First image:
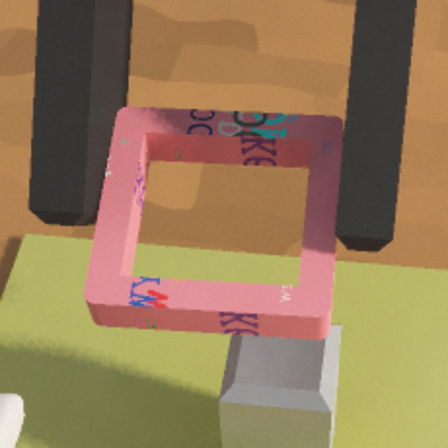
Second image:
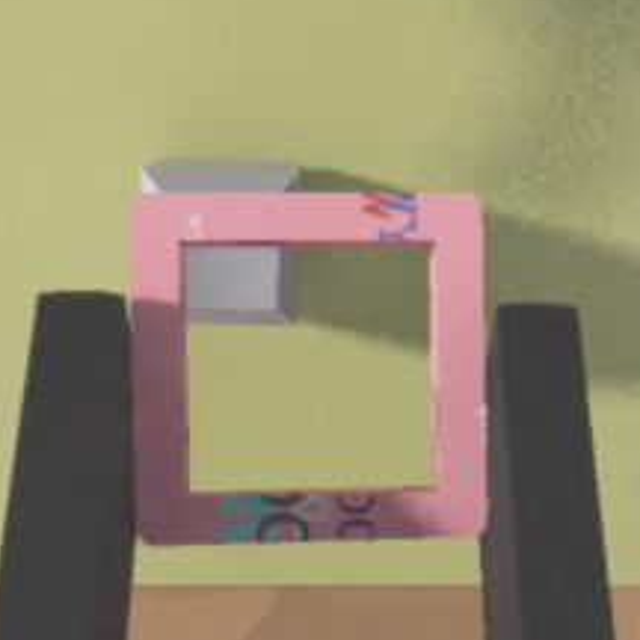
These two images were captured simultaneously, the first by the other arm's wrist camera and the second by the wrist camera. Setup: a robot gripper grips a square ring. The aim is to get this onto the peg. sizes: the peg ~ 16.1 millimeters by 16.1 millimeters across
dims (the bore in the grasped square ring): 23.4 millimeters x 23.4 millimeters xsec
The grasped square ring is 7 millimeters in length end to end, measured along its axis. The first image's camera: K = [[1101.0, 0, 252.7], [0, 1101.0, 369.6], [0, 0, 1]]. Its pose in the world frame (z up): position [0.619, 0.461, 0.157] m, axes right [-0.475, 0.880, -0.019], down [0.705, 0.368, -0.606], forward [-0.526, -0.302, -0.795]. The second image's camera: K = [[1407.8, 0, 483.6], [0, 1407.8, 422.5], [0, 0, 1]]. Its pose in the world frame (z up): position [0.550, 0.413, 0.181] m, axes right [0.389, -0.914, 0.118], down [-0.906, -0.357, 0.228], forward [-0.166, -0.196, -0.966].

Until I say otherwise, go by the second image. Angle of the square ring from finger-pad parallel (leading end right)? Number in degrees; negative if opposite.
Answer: 0
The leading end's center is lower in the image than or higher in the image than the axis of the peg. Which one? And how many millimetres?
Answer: lower, 9.9 mm
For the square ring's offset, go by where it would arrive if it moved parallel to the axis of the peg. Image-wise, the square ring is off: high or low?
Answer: Low
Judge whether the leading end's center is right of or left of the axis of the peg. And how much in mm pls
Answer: right, 9.2 mm
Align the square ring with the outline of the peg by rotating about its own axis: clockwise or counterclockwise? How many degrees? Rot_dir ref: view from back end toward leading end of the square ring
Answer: clockwise, 2 degrees
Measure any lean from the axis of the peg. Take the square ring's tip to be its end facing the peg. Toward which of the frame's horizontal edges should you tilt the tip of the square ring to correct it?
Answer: Toward the top edge
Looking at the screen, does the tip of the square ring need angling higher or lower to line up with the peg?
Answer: Higher
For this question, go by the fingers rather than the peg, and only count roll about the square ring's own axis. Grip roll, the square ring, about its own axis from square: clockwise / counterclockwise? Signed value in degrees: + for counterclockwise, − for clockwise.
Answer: 2
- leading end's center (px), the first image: (221, 232)
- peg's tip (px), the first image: (281, 353)
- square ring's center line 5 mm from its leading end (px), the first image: (219, 212)
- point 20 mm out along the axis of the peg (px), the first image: (281, 258)
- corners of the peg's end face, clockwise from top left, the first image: (246, 317), (327, 325), (319, 391), (234, 382)
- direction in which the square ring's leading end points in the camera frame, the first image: [0.04, 0.44, 0.90]
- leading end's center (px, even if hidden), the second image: (310, 368)
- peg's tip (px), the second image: (219, 250)
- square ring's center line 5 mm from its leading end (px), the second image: (311, 367)
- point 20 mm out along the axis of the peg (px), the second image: (204, 275)
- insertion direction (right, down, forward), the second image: [-0.12, -0.23, 0.97]
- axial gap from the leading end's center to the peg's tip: 13.9 mm
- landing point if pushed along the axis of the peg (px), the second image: (311, 343)
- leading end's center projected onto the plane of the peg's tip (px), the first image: (225, 298)
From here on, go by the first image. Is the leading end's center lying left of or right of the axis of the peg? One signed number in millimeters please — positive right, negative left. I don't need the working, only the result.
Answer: -8.0
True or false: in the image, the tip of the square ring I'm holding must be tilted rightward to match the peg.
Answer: False
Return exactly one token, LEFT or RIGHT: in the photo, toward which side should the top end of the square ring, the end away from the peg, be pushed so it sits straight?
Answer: RIGHT
